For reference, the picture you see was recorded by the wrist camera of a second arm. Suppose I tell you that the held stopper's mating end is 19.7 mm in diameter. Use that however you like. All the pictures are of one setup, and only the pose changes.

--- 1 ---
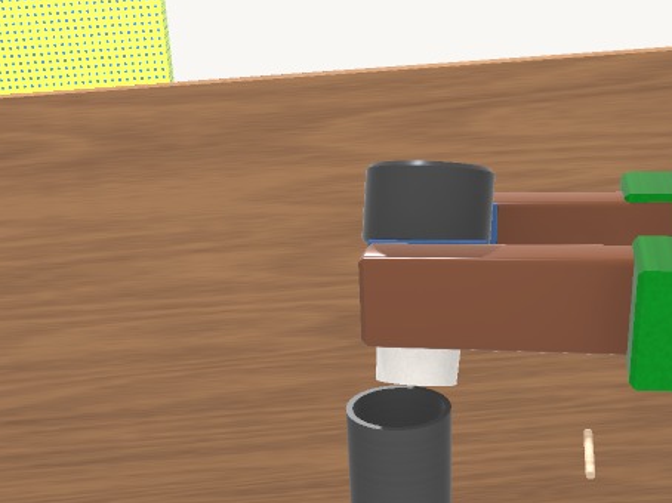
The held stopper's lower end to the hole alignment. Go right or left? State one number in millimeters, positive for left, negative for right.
4.0

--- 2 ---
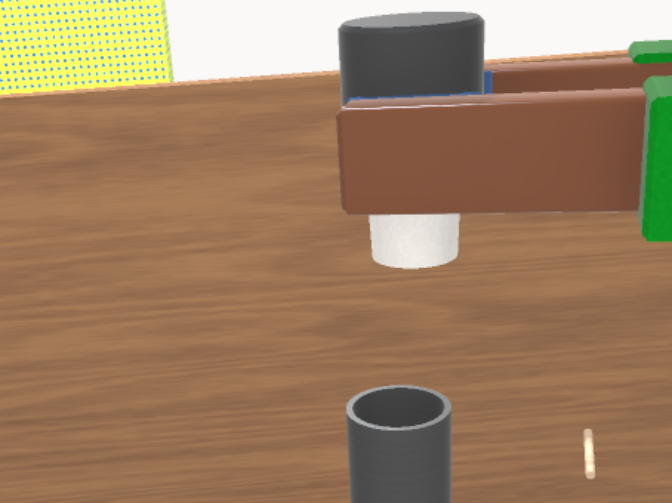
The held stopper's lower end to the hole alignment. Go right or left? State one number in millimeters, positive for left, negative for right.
4.2

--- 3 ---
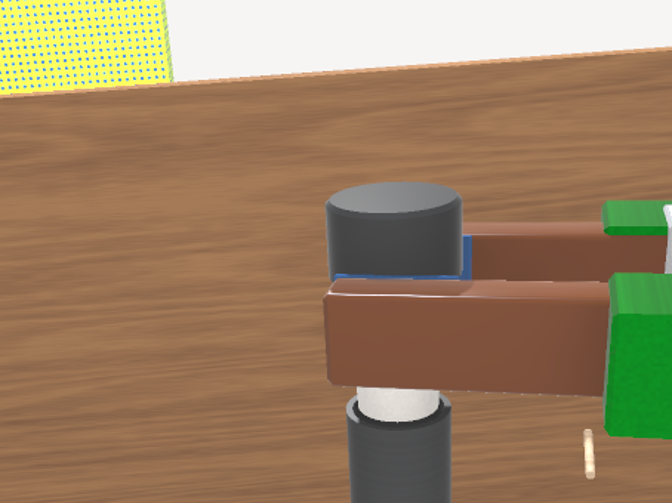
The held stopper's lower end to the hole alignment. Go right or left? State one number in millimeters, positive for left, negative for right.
0.0

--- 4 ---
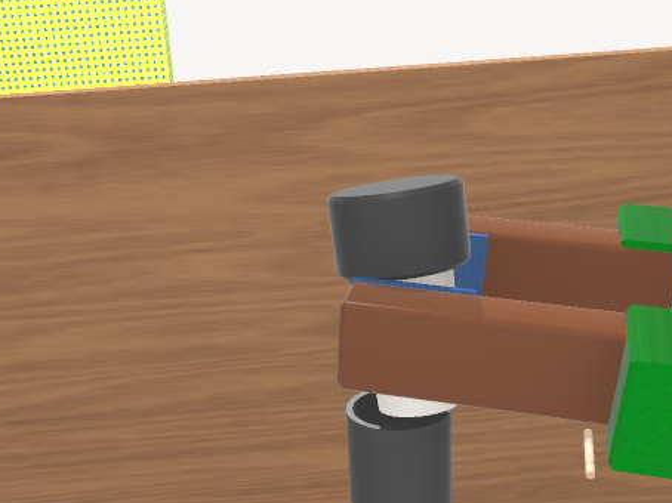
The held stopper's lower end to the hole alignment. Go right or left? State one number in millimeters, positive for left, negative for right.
4.7

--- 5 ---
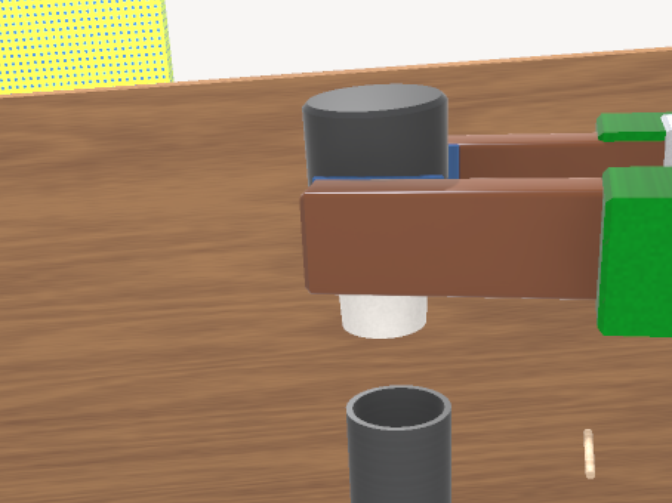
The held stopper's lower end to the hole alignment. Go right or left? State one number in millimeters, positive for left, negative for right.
-2.5

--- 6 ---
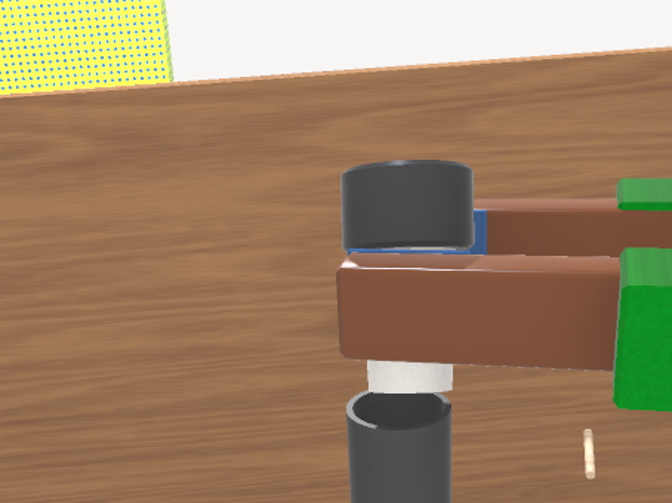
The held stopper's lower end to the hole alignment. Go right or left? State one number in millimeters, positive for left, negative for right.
2.7

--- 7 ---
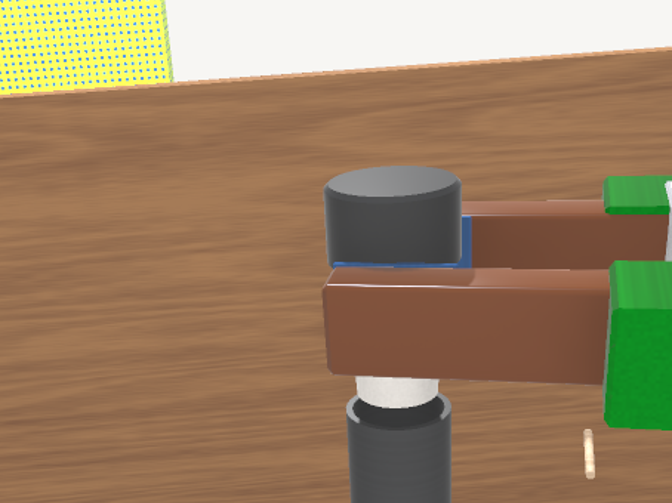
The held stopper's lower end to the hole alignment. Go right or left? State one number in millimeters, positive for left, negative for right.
-0.1

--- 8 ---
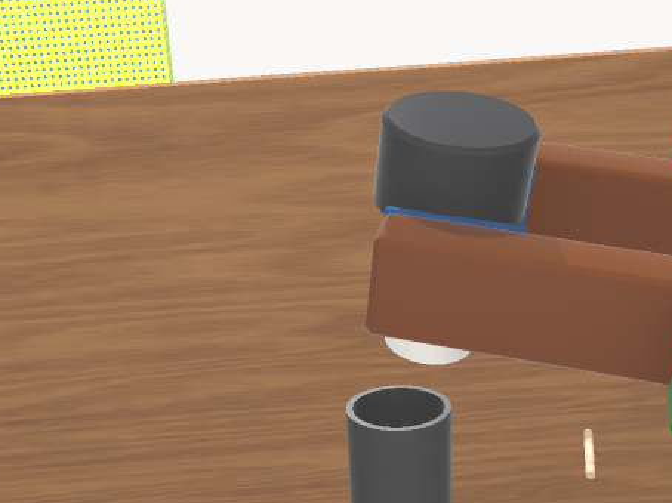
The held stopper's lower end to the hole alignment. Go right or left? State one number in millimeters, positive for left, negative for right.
6.5
